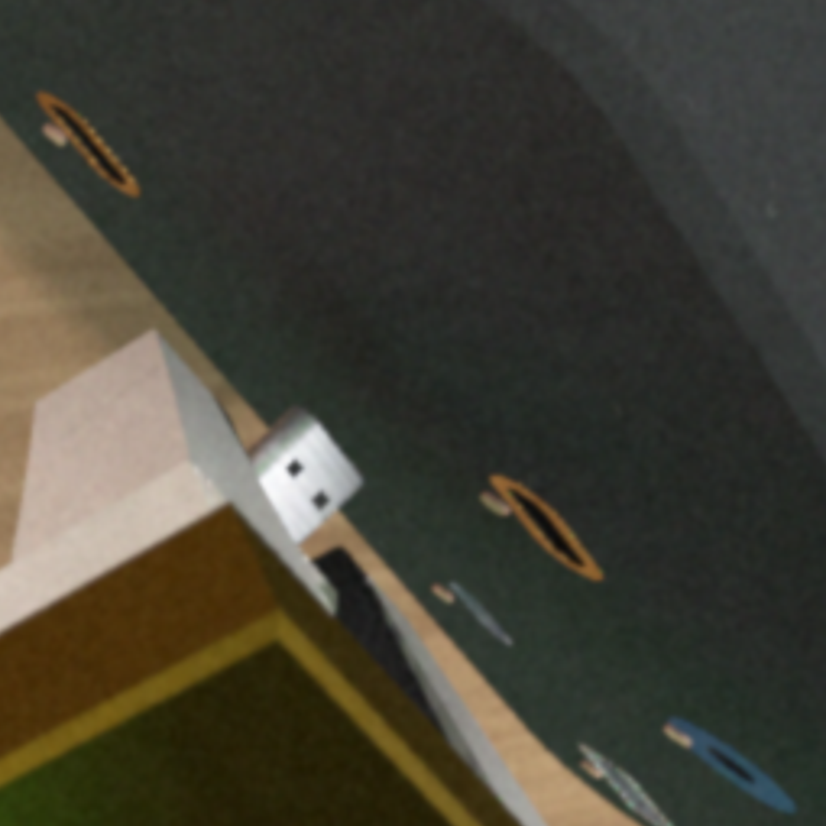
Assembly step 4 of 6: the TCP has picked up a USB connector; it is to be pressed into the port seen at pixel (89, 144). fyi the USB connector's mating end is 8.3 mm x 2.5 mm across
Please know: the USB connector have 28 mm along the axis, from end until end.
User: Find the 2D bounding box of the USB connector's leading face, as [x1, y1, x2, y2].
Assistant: [294, 403, 365, 480]

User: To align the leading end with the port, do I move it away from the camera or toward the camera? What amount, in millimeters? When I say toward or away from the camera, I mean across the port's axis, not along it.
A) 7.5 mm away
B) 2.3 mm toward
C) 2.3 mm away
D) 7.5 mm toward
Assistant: C

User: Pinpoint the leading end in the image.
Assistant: x=330, y=442

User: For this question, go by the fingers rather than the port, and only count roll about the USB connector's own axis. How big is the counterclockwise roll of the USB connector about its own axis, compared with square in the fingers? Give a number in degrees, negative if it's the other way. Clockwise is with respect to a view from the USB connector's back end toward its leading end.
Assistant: 0.0
